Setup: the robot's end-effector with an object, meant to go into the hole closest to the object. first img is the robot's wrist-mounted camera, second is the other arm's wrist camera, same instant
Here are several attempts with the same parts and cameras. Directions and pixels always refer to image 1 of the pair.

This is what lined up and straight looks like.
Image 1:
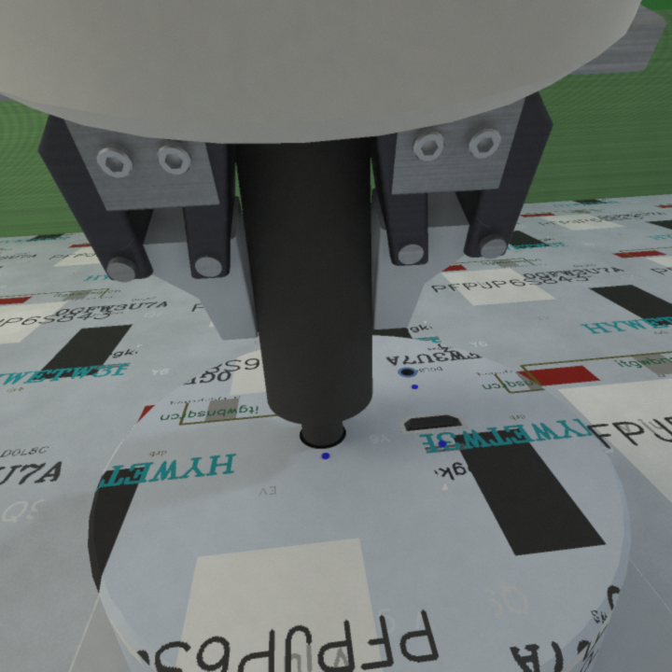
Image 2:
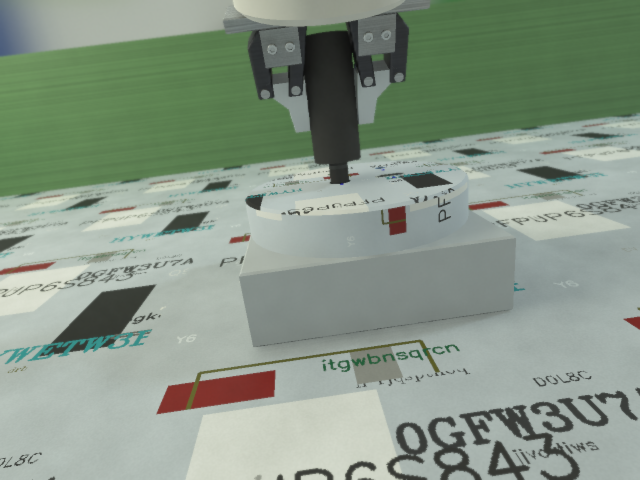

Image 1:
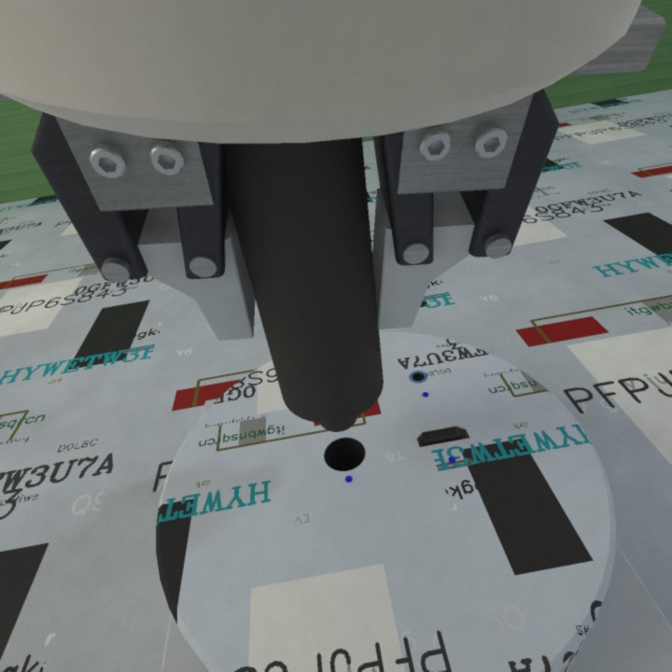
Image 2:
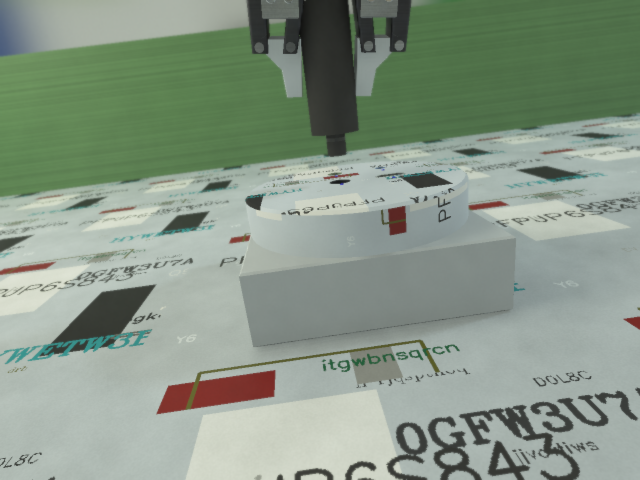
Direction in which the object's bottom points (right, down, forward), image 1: [0.13, 0.80, 0.59]
